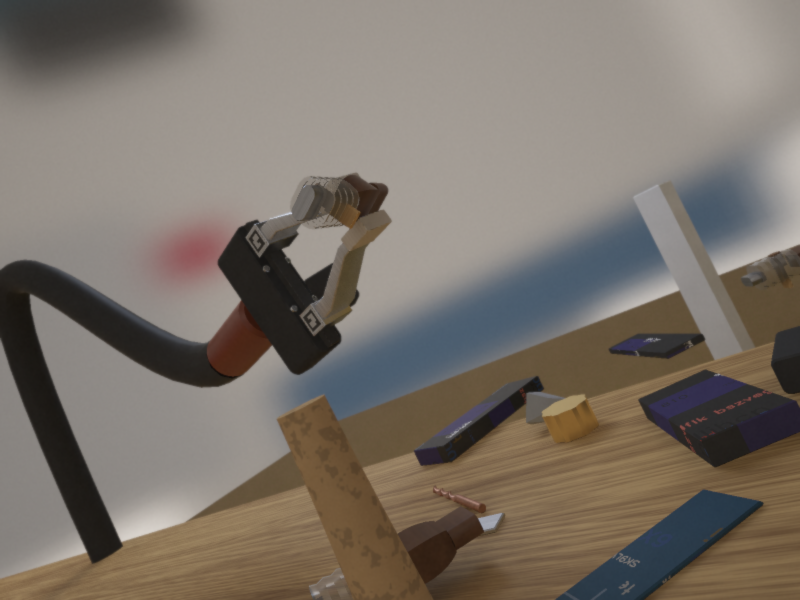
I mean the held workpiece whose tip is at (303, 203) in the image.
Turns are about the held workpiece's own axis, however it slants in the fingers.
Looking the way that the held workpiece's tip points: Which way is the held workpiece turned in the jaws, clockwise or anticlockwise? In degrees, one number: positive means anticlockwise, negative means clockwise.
-19

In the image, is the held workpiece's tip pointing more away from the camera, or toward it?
toward

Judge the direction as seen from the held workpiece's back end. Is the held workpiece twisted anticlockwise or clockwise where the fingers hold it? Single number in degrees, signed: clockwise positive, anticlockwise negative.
19
